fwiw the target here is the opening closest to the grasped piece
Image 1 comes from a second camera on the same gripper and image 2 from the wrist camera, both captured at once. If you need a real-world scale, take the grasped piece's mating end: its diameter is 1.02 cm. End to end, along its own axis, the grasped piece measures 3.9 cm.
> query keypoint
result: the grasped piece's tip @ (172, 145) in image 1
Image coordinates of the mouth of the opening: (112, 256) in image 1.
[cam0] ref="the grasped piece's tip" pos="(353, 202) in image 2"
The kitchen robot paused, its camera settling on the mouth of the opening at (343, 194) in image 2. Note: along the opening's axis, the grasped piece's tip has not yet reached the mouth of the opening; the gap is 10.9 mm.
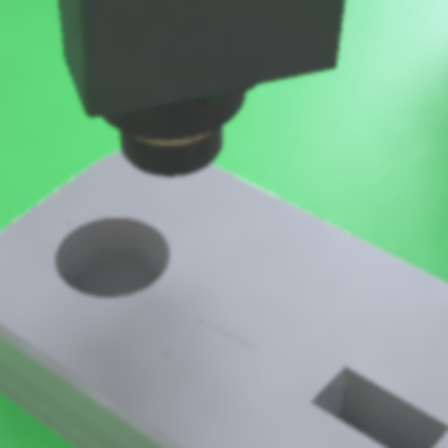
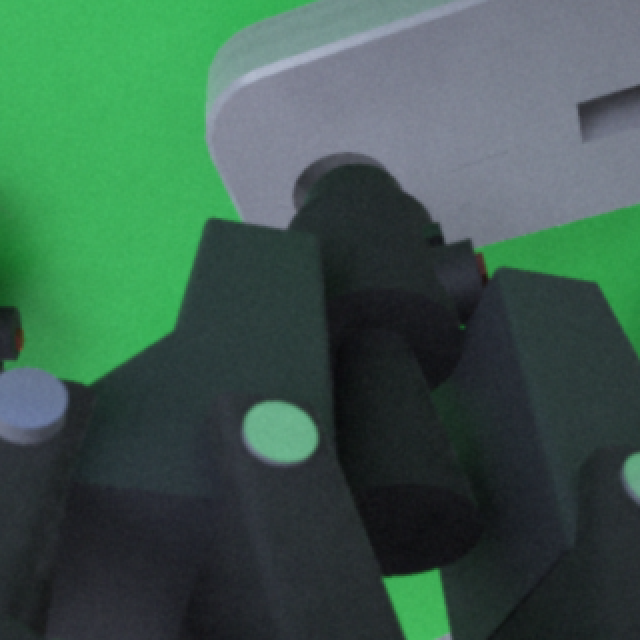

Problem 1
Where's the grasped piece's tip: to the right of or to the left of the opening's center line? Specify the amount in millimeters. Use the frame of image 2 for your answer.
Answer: 1.0 mm right
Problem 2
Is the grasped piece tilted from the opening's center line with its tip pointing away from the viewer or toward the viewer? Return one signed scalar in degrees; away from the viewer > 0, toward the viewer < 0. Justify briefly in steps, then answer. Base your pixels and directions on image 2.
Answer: If it were straight, the grasped piece would be seen about 39° from end-on
It's seen about 39° from end-on
Its rear end leans 39 - 39 = 0°
So: 0
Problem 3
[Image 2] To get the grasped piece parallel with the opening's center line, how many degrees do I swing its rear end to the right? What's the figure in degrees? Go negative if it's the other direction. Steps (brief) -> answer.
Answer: Tip at (353, 202)
30 mm back along its center line: (384, 439)
If it were straight, that would be at (384, 439)
The difference has a component of 0.0 px to the right
At about 12.66 px/mm, that's 0.0 / 12.66 = 0.0 mm
Its rear end leans asin(0.0 / 30) = 0° that way
So: 0
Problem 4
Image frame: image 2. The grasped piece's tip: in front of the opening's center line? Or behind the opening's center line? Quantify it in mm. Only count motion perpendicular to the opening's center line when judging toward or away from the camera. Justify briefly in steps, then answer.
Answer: Image 2: tip at (353, 202), opening at (343, 194)
Image 1: tip at (172, 145), opening at (112, 256)
Let g be the gap along the axis, d the offset away from image 2's camera, and s the offset to the right in image 2
s ≈ 1.0 mm
In image 2 it looks 0.9 mm out along the axis: 0.62 g + 0.78 d - 0.01 s = 0.9
In image 1 it looks 10.1 mm out along the axis: 0.73 g - 0.37 d - 0.58 s = 10.1
Solving: g = 10.9 mm, d = -7.5 mm
So: 7.5 mm in front
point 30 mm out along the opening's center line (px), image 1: (89, 2)
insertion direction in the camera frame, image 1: [0.04, 0.80, 0.59]
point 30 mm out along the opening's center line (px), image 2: (367, 396)
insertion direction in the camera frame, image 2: [0.00, -0.74, 0.68]
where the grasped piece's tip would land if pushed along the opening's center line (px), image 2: (345, 139)
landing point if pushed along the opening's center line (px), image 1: (176, 228)
